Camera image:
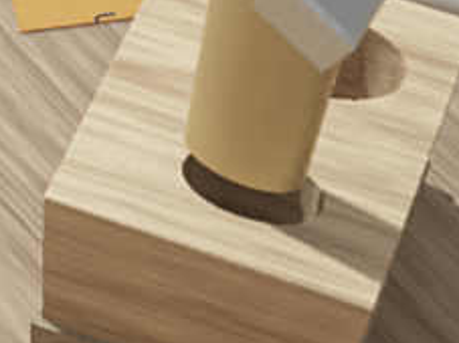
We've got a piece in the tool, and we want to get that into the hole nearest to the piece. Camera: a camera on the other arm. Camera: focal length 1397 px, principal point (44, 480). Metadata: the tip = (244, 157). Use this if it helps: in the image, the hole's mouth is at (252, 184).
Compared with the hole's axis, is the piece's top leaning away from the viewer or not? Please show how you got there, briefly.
If it were straight, the piece would be seen about 39° from end-on
It's seen about 43° from end-on
Its top leans 43 - 39 = 4° away from the viewer, so its tip points toward the viewer
Final answer: Yes
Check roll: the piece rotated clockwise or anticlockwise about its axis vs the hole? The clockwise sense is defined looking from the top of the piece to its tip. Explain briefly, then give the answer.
Across its tip, its midline runs from (186, 131) to (302, 183)
Matched to the hole, that would run from (183, 137) to (306, 177)
So it's rolled about 8° clockwise
Final answer: Clockwise
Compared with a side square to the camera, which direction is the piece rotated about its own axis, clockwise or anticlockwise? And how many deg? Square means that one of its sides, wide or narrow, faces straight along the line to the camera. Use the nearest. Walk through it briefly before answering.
Across its tip, its midline runs from (186, 131) to (302, 183)
Square to the camera, that would run from (180, 143) to (308, 171)
So it's rolled about 16° clockwise
Final answer: Clockwise, 16°
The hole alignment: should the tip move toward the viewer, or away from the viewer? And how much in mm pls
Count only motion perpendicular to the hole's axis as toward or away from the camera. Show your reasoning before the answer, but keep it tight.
Tip at (244, 157), hole at (252, 184)
Gap along the axis ≈ 5.4 mm
Pushed straight in, it lands at (240, 176)
Its miss has a component of 5.5 px away from the viewer
Scale that way ≈ 4.57 px/mm
Offset = 5.5 / 4.57 = 1.2 mm
Final answer: Toward, 1.2 mm
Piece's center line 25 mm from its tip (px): (270, 49)
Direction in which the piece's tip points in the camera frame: [-0.04, 0.49, 0.87]
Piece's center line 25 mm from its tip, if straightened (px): (266, 57)
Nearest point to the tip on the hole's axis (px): (257, 165)
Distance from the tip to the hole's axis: 2.8 mm
